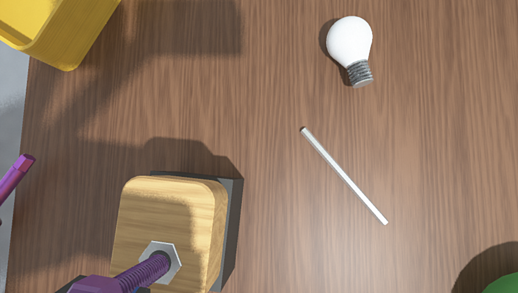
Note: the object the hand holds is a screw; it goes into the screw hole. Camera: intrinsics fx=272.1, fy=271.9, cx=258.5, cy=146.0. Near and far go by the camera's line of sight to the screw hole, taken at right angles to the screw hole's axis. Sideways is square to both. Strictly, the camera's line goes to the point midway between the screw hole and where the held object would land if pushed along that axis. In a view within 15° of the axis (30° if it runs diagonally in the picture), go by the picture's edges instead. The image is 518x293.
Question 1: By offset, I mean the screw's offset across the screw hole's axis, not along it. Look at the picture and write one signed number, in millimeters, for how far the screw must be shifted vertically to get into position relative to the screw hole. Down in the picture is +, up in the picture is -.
-0.7 mm
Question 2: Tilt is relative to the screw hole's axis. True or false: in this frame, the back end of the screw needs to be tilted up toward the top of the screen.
False
